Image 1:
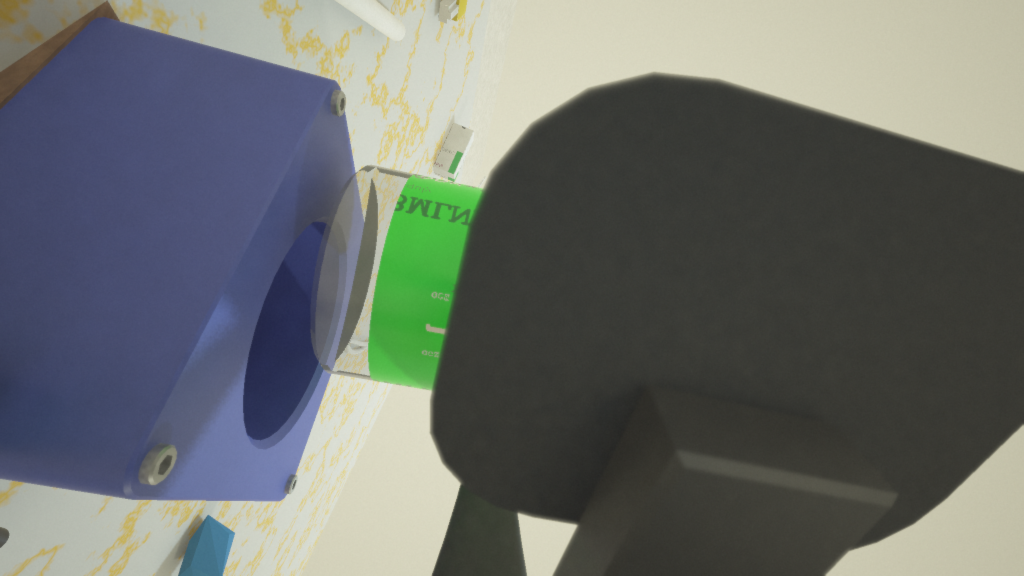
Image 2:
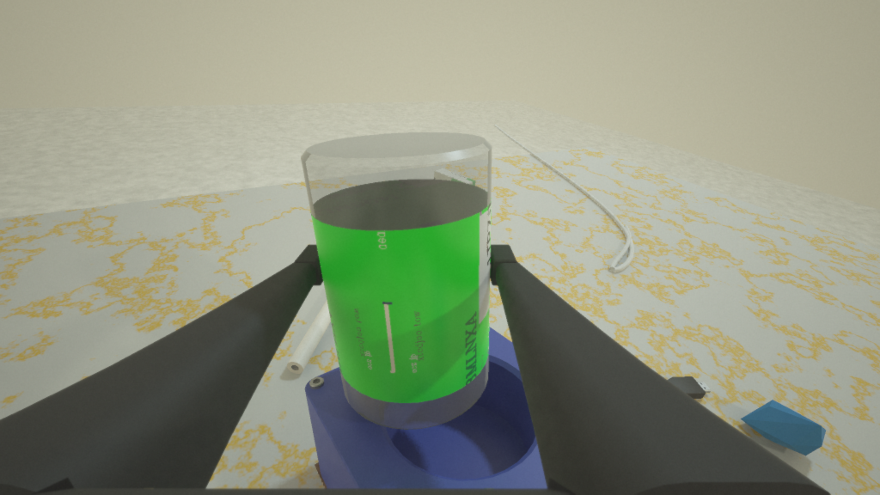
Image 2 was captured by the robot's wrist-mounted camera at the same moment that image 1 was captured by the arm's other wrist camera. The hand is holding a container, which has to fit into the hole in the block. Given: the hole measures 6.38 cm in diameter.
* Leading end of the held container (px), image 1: (350, 268)
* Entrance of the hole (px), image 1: (306, 329)
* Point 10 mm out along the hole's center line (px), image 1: (340, 336)
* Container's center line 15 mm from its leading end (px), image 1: (401, 278)
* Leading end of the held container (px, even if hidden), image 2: (416, 372)
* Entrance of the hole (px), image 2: (460, 402)
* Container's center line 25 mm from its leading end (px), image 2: (412, 323)
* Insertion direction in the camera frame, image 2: [0.00, 0.92, 0.40]
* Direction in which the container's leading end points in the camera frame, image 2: [0.04, 0.92, 0.40]
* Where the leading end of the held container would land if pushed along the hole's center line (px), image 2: (417, 387)
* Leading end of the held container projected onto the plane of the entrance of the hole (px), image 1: (321, 261)

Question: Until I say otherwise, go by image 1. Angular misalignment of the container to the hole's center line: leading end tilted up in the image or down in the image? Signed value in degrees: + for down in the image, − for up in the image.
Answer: 2

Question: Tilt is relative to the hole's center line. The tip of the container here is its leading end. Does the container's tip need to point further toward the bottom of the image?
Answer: No

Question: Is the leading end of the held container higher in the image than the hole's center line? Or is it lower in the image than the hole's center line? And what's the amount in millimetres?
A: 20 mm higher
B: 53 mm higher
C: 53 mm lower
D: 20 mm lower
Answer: A

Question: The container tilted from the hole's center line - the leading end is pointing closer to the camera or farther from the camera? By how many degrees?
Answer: 1° farther

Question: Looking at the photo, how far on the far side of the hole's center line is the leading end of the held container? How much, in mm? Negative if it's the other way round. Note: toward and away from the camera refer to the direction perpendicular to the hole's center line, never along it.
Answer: -3

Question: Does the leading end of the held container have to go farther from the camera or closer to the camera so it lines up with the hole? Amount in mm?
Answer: 3 mm farther

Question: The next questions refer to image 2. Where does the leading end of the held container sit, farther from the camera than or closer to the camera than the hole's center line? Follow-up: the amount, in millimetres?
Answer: 8 mm farther

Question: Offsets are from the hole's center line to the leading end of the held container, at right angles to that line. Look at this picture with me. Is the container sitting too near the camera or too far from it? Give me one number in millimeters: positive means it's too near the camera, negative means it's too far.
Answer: -8 mm
